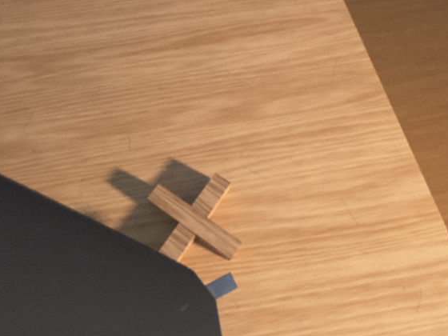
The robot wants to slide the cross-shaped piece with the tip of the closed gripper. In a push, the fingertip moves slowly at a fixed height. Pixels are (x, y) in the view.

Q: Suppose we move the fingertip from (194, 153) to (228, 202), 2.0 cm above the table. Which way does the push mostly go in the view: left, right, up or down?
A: down

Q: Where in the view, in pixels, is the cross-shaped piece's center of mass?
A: (193, 222)

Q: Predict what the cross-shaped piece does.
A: It slides, and turns clockwise by about 35° (seen from above).
